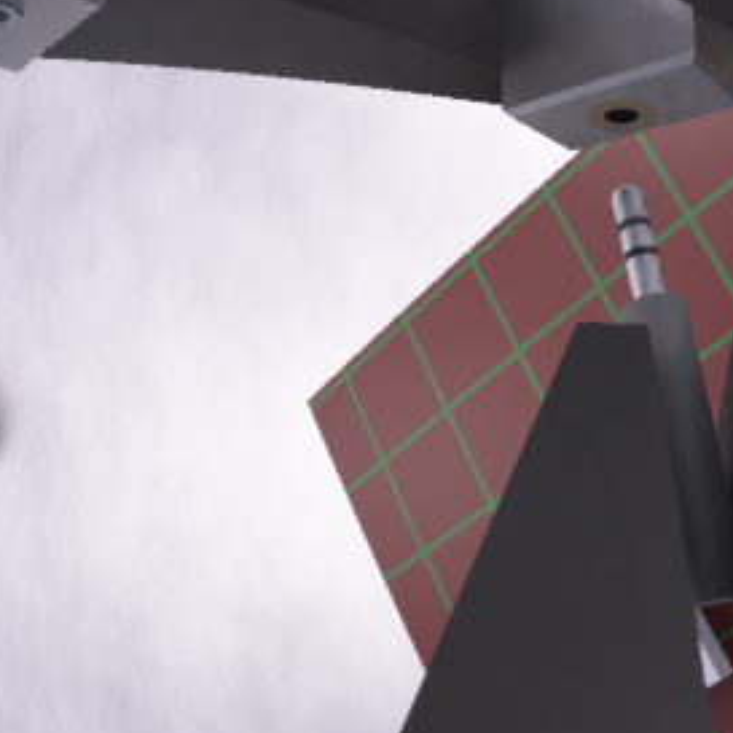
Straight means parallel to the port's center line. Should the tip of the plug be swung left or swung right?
It should be swung right.
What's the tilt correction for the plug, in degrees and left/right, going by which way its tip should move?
10° right
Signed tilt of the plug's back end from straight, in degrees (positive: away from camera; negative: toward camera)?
-8°
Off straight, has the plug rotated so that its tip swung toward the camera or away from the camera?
Away from the camera
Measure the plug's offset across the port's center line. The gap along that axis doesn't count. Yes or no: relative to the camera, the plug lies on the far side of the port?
No
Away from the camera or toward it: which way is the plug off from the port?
toward
